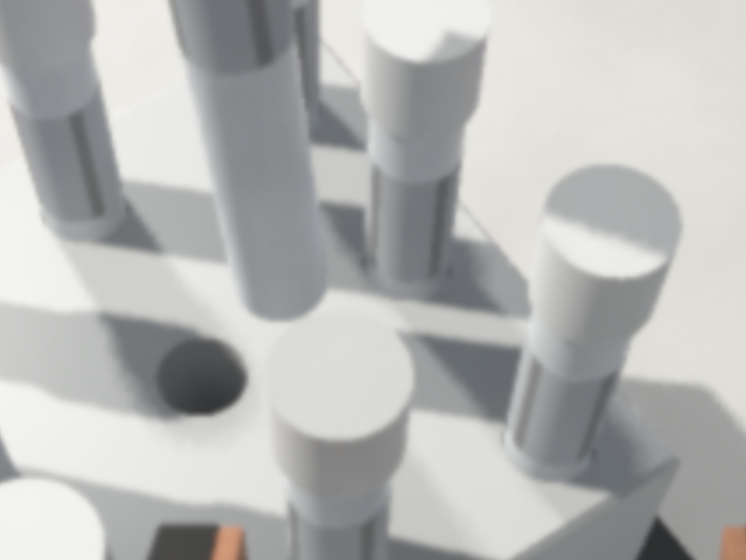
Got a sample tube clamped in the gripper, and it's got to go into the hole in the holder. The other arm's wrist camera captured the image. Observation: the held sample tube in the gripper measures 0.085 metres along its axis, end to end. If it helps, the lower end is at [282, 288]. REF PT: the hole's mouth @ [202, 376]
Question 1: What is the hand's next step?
Tilt the sample tube's back end 4 degrees right and 3 degrees closer to the camera, pivoting on its lower end. Shift the sample tube 11.1 mm left and 2.8 mm closer to the camera. Then slide it straight in.
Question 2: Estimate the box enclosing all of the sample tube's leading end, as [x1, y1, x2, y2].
[241, 254, 324, 322]
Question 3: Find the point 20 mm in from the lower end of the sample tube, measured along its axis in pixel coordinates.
[263, 181]
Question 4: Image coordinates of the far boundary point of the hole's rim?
[199, 337]
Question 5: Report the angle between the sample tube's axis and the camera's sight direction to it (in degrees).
36
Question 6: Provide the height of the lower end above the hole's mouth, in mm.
14.4
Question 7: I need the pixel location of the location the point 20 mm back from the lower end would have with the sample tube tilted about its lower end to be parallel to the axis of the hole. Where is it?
[276, 187]
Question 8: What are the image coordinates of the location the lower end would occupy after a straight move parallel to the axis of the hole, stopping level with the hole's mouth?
[286, 348]
